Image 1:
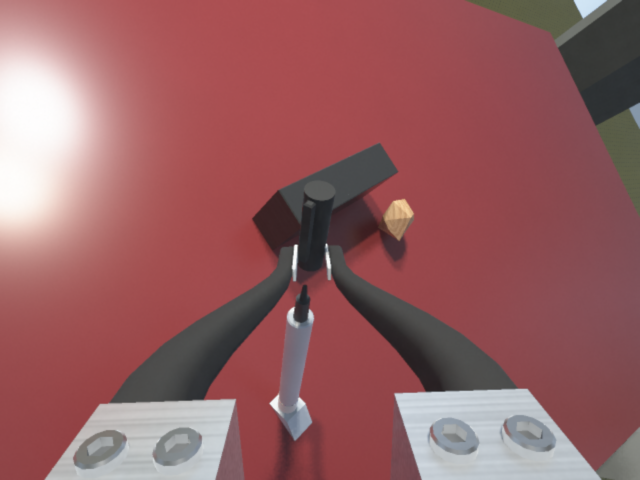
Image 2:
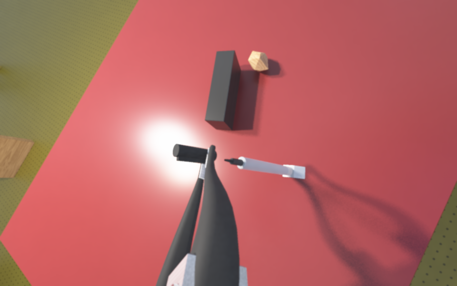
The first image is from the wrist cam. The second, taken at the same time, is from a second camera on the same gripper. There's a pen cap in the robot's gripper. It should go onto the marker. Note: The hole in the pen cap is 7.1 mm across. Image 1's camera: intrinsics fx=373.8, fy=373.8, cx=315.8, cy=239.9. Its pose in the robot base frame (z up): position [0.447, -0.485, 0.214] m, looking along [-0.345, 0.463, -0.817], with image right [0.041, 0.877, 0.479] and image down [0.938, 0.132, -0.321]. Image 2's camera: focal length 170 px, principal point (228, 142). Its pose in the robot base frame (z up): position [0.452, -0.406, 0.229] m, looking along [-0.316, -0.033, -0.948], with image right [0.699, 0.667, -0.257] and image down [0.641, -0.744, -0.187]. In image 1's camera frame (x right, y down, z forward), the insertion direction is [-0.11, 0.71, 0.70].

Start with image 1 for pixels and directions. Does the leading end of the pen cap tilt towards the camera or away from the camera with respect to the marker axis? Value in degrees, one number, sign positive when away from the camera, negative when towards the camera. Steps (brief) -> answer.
If it were straight, the pen cap would be seen about 43° from end-on
It's seen about 41° from end-on
Its tail end leans 43 - 41 = 2° towards the camera, so its leading end points away from the camera
Answer: 2

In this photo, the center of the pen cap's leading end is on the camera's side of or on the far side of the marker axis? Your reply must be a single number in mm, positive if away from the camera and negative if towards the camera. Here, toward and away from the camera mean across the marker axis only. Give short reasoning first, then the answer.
Image 1: leading end at (309, 262), marker at (305, 286)
Image 2: leading end at (213, 156), marker at (224, 159)
Let g be the gap along the axis, d the offset away from image 1's camera, and s the offset to the right in image 1
s ≈ 0.4 mm
In image 1 it looks 8.5 mm out along the axis: 0.63 g + 0.78 d = 8.5
In image 2 it looks -1.5 mm across the axis (down is positive): -0.74 d - 0.67 s = -1.5
Solving: g = 11.4 mm, d = 1.7 mm
Answer: 1.7

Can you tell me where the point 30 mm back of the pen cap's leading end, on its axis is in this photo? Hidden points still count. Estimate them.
(319, 195)

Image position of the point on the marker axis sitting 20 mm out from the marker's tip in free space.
(310, 248)

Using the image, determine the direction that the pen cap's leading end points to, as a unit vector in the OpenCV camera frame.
[-0.10, 0.69, 0.71]

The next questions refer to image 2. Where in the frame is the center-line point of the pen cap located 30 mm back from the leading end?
(178, 150)

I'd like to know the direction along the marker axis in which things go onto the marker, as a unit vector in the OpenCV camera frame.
[0.72, 0.19, 0.66]

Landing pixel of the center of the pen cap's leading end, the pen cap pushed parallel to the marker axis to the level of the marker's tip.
(224, 158)

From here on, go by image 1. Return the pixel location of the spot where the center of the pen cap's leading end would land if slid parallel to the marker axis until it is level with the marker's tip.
(306, 282)
